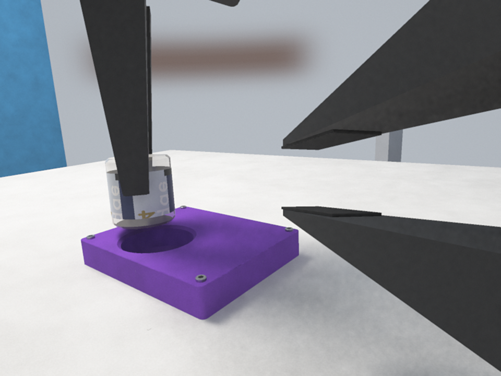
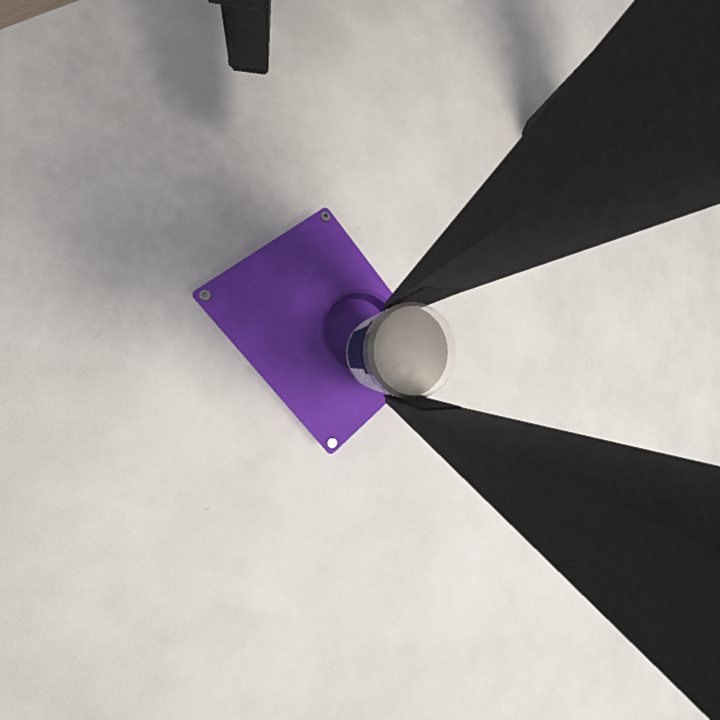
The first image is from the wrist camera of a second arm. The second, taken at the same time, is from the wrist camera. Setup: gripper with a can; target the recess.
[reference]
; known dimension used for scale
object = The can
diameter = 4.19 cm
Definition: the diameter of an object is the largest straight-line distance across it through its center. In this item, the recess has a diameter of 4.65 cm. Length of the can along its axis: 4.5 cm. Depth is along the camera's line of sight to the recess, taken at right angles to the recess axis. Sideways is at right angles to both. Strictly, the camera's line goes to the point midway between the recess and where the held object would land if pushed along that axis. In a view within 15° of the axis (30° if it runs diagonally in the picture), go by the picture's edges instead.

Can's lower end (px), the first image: (144, 221)
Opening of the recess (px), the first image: (157, 237)
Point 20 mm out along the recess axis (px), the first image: (154, 208)
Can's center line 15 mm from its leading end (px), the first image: (142, 199)
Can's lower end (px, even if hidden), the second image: (380, 353)
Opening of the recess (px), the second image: (362, 329)
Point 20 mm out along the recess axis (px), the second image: (373, 322)
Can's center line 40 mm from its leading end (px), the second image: (411, 351)
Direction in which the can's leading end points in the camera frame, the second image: [-0.26, 0.00, 0.97]
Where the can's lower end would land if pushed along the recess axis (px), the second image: (376, 354)
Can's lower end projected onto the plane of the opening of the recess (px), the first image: (146, 231)
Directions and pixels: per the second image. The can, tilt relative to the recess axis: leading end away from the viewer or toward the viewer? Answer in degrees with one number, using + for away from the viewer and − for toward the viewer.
2
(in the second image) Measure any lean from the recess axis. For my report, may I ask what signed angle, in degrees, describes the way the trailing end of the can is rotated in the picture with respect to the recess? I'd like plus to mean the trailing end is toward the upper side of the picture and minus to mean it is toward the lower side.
-3°
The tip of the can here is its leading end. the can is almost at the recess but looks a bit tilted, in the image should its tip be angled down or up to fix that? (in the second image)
its tip should be angled down.
